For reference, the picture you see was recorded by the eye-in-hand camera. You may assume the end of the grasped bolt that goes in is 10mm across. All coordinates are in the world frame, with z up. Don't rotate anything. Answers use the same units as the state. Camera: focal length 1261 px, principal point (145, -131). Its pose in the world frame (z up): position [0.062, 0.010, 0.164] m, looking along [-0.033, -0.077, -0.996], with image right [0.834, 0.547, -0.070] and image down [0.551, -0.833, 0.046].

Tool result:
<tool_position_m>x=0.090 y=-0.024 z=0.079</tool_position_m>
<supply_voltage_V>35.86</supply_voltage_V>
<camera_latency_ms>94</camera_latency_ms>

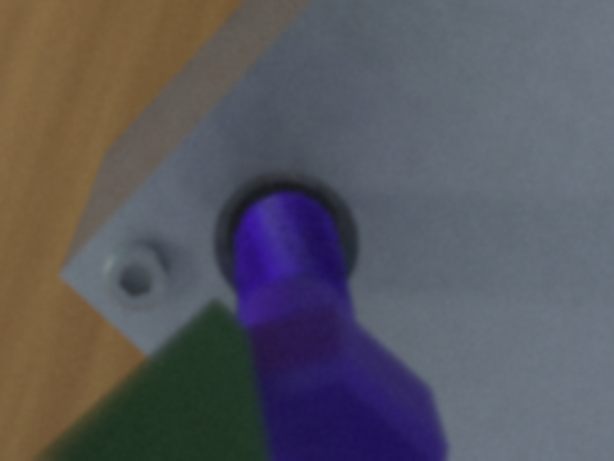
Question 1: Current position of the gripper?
x=0.090 y=-0.024 z=0.079

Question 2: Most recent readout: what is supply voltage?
35.86 V
